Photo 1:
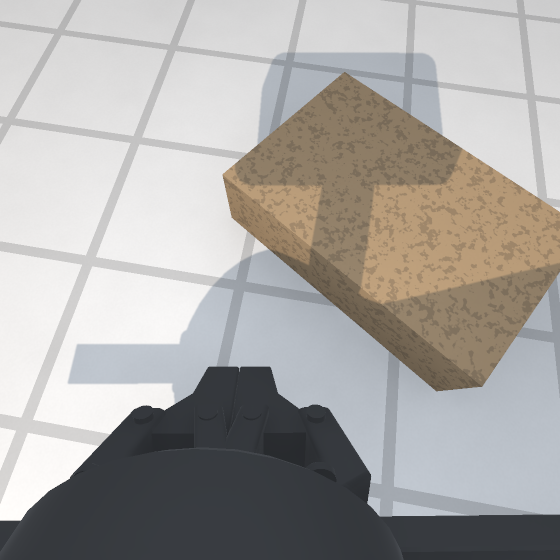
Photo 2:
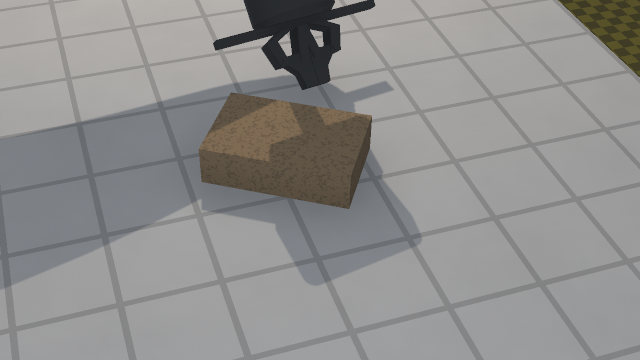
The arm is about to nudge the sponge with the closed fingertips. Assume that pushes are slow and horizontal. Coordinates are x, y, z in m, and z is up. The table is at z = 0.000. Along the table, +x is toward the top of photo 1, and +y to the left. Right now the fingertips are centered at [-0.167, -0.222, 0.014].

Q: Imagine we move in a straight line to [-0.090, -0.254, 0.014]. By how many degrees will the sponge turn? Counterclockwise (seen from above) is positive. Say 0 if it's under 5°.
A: -21

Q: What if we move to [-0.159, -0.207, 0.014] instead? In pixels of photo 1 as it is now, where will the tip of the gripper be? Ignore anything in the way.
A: [191, 356]
